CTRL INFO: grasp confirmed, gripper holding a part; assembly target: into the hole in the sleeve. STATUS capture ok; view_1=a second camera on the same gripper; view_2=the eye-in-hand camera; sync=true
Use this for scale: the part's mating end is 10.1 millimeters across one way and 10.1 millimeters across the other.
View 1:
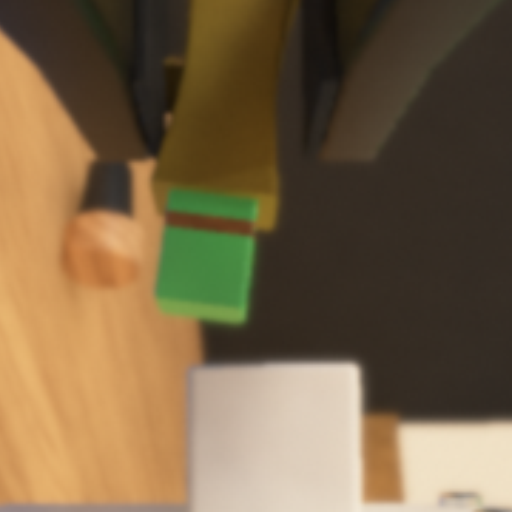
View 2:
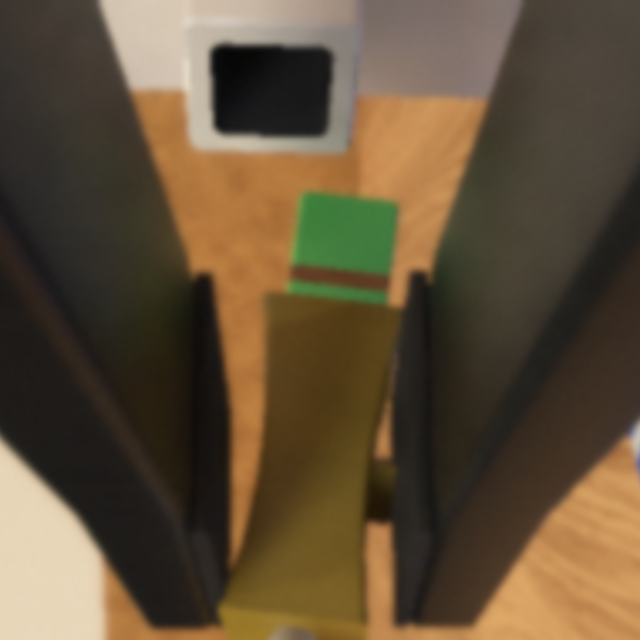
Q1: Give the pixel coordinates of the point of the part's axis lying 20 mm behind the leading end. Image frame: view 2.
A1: (325, 403)

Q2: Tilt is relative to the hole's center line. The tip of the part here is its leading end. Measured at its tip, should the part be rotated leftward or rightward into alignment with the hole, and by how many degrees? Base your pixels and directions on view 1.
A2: Rightward, 8°

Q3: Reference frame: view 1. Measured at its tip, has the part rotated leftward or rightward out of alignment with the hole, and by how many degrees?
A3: Leftward, 8°

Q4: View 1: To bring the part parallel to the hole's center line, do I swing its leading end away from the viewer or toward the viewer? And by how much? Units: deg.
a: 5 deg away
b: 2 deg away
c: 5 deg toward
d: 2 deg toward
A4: a

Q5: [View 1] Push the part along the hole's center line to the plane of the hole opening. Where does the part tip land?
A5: (200, 373)

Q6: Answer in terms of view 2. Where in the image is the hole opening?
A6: (271, 93)

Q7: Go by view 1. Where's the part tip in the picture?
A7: (199, 311)

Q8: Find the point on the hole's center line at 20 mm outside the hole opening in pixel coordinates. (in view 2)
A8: (270, 275)

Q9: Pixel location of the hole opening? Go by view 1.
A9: (272, 368)

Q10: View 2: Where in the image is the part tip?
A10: (349, 223)

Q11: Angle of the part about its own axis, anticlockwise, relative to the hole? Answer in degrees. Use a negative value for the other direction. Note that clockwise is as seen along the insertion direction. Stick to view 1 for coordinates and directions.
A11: 2

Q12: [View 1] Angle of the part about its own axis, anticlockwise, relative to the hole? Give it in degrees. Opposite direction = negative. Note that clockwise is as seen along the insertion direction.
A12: 2

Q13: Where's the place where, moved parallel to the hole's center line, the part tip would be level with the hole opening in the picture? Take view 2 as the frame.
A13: (348, 164)

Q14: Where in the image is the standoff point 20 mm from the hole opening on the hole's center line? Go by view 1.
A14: (270, 180)

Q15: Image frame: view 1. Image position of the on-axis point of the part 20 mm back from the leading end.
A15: (222, 146)

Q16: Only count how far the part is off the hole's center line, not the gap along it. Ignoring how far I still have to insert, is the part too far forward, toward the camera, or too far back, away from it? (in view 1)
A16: It's too far back.
